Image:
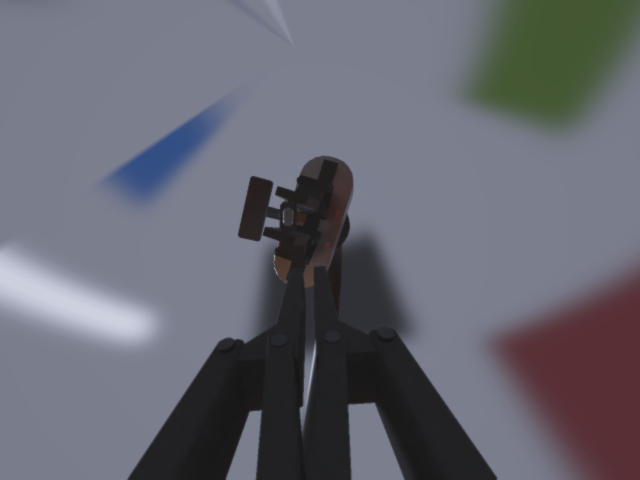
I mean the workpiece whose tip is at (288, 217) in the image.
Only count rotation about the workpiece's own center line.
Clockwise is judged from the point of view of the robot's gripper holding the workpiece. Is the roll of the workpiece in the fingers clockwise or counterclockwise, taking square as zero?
clockwise

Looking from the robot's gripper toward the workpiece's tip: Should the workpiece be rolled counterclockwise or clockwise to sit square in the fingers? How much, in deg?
counterclockwise, 15°

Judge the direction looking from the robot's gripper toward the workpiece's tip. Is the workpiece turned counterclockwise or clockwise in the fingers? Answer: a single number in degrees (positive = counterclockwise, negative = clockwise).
-15
